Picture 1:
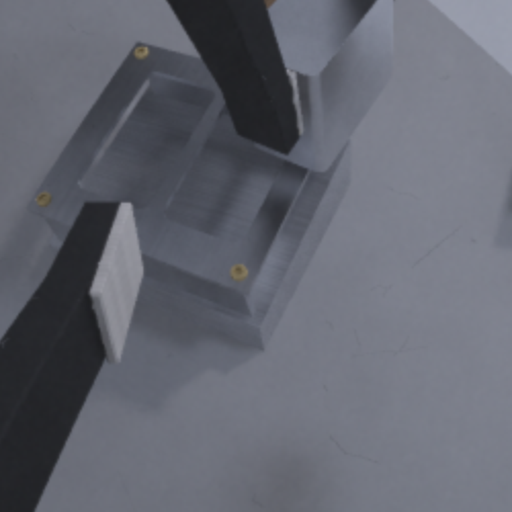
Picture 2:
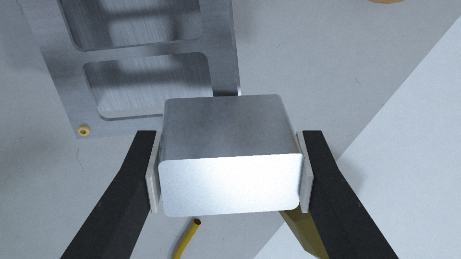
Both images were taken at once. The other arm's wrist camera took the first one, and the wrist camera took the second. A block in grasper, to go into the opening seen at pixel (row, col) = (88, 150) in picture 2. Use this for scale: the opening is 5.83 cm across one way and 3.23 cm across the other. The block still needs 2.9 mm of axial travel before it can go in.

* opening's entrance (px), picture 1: (235, 164)
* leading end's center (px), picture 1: (325, 107)
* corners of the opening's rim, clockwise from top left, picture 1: (231, 92), (309, 115), (240, 245), (158, 216)
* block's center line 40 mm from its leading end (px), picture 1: (319, 24)
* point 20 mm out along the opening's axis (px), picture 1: (226, 131)
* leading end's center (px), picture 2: (223, 123)
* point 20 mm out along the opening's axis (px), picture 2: (142, 111)
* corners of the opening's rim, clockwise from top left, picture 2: (79, 63), (206, 50), (215, 111), (100, 121)
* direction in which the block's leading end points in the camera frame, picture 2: [-0.09, -0.56, 0.82]
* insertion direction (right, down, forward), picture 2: [0.00, -0.59, 0.81]
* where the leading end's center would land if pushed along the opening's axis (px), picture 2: (223, 119)
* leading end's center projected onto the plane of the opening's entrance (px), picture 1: (325, 111)
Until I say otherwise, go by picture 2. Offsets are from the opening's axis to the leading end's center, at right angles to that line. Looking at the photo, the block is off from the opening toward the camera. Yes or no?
No
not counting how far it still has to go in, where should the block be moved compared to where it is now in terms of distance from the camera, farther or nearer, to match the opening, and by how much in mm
nearer, 10.8 mm
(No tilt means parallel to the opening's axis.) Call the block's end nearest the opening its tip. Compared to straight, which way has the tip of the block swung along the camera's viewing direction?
Away from the camera
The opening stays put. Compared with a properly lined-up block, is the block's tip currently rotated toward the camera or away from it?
The tip is rotated 2° away from the camera.
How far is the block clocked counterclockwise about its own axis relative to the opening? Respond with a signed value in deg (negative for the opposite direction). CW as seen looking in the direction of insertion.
-6
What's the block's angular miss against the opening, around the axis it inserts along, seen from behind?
6 degrees clockwise
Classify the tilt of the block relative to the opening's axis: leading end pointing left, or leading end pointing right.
left
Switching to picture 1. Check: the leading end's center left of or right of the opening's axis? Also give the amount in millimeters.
right, 35.7 mm
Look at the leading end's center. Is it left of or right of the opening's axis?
right
